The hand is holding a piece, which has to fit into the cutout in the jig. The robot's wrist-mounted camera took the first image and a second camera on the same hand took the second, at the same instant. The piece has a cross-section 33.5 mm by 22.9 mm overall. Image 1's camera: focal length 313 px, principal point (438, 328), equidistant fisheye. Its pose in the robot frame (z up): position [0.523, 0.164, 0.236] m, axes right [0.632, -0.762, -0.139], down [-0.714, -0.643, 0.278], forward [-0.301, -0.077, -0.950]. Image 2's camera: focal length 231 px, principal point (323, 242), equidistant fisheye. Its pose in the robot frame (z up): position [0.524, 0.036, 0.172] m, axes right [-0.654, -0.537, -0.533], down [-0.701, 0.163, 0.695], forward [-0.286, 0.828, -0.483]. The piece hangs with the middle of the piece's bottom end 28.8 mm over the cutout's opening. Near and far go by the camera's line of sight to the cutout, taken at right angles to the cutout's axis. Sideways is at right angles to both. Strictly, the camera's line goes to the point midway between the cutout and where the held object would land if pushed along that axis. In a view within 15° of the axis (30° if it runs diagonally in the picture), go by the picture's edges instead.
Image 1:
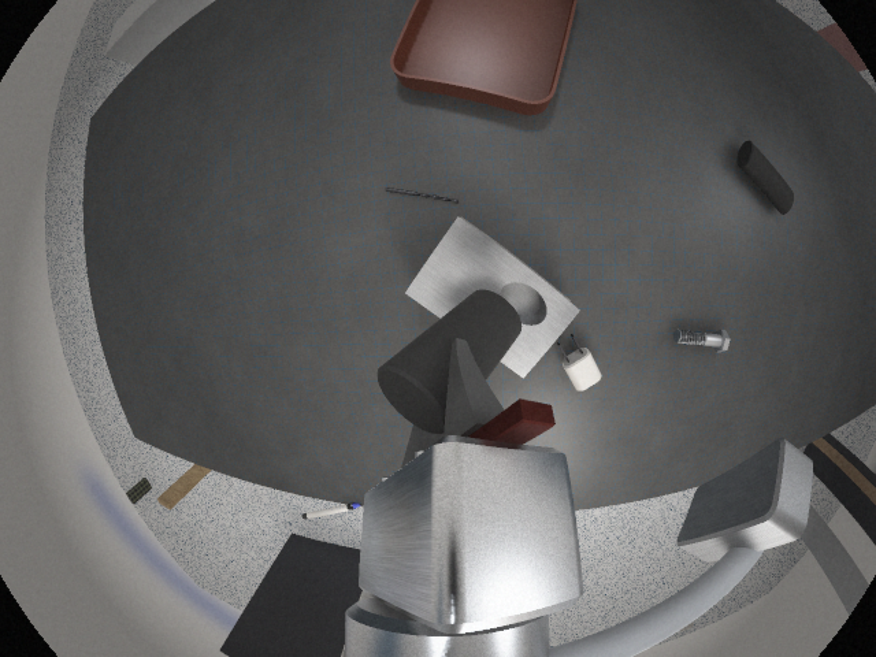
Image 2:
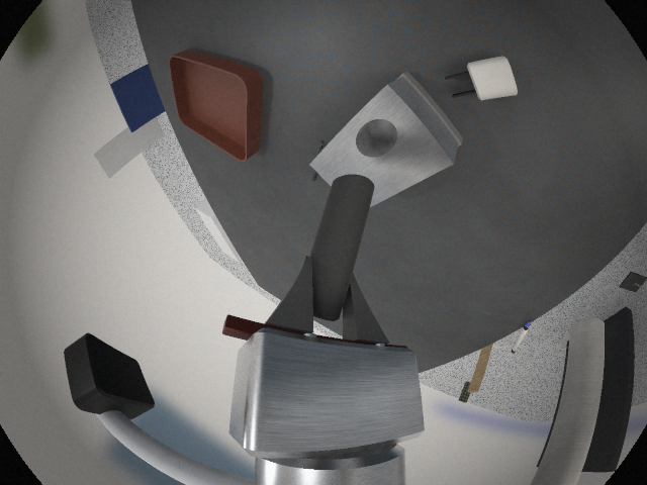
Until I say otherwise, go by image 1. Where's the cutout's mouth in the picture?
(523, 304)

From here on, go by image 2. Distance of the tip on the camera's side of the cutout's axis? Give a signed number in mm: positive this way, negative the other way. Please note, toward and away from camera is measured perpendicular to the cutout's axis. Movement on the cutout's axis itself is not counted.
-17

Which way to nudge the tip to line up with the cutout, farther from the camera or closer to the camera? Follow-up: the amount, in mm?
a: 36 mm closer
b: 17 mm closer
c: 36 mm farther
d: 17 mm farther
b

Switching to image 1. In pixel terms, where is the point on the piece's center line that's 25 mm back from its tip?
(475, 335)

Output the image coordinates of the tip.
(496, 313)

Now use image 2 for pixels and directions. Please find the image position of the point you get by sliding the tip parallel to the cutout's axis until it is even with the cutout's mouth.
(371, 162)

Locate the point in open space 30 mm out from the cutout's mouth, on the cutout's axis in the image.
(354, 160)

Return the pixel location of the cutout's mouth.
(375, 139)

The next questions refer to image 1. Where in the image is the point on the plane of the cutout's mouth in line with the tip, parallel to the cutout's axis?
(494, 303)

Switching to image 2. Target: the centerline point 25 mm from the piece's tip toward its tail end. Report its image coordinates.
(342, 223)

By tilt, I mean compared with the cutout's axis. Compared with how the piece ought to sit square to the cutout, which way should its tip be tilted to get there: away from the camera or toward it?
Away from the camera

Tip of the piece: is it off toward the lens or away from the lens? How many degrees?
Toward the lens, 17°

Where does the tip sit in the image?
(352, 184)
